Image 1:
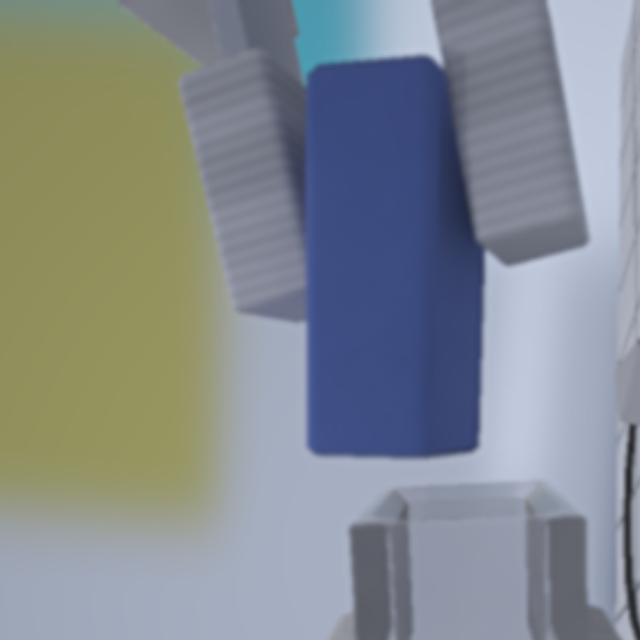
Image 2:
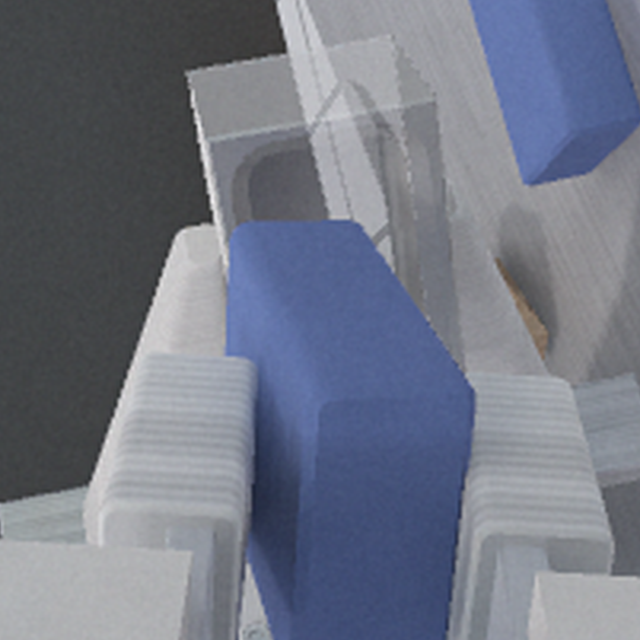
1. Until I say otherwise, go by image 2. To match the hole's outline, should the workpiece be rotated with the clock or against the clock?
against

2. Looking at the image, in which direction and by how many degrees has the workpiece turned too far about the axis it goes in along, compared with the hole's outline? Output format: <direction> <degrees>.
clockwise 12

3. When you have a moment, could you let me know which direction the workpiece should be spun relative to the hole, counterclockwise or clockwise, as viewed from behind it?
Counterclockwise

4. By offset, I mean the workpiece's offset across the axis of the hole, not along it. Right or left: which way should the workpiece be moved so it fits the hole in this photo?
right

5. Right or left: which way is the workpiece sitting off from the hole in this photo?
left

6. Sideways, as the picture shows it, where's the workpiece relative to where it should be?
Too far left

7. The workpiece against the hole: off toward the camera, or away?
away

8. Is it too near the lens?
No

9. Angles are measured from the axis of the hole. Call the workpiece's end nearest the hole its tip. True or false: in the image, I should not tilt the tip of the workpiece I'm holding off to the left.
True

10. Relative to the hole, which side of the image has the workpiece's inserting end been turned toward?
Left
